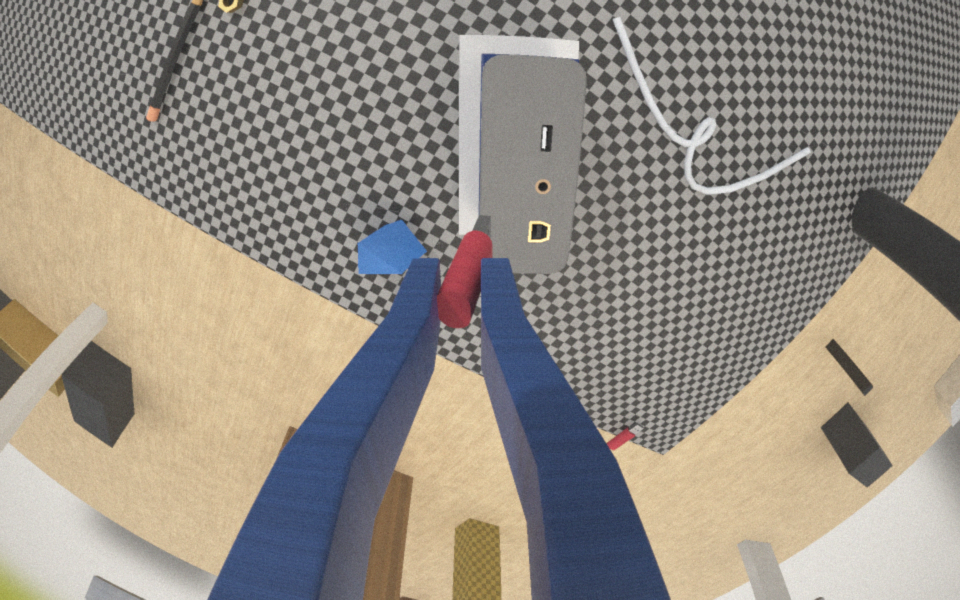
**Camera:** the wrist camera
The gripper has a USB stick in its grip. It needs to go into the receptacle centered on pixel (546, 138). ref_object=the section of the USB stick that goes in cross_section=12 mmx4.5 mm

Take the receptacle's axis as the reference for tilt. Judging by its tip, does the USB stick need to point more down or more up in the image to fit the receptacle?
down
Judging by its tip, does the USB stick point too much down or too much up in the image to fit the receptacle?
up
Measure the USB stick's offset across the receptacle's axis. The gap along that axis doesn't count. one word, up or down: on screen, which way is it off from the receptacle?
down
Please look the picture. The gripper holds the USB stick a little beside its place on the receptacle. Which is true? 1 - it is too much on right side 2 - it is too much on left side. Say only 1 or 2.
2
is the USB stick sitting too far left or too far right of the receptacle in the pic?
too far left
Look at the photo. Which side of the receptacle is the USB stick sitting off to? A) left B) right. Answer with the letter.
A
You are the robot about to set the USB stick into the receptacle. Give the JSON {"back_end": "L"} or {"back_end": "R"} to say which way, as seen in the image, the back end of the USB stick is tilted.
{"back_end": "L"}
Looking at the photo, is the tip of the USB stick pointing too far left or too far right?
It's pointing too far right.
